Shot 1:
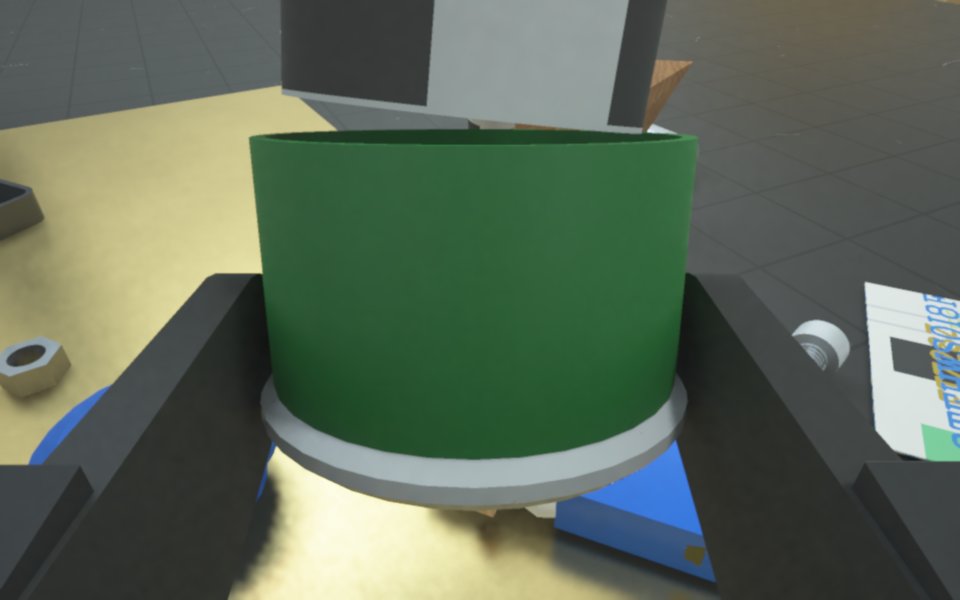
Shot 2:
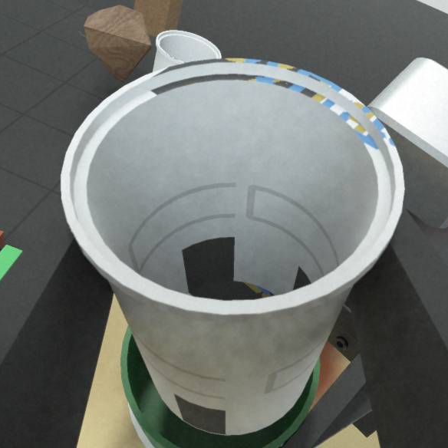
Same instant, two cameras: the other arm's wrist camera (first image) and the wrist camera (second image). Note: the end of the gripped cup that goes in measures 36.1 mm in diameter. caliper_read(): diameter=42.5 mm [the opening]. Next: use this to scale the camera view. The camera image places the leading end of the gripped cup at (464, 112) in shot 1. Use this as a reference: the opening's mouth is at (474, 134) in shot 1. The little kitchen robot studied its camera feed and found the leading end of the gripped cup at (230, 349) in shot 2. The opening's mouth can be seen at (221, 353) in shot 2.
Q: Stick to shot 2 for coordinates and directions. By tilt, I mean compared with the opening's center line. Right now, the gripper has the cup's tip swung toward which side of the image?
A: Right

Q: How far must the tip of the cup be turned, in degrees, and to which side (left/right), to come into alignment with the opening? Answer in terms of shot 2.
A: 4 degrees, left

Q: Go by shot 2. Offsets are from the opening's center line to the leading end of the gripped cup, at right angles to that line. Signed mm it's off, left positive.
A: -2 mm

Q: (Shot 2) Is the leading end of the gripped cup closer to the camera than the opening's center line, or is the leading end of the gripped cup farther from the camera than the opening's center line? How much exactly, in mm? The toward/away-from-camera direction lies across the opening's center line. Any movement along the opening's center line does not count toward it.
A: 1 mm farther

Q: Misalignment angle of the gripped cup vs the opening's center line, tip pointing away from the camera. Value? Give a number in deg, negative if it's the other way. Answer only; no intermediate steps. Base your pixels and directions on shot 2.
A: -4

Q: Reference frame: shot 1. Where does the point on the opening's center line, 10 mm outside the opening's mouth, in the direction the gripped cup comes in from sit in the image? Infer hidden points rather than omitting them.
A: (474, 33)

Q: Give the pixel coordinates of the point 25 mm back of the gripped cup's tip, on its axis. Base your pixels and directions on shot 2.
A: (230, 297)

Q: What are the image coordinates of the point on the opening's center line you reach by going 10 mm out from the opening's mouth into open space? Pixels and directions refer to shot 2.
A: (224, 340)

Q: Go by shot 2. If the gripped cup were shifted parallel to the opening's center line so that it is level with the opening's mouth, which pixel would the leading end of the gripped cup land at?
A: (229, 352)

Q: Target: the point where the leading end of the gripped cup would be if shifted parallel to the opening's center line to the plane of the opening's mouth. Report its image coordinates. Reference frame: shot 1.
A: (464, 135)
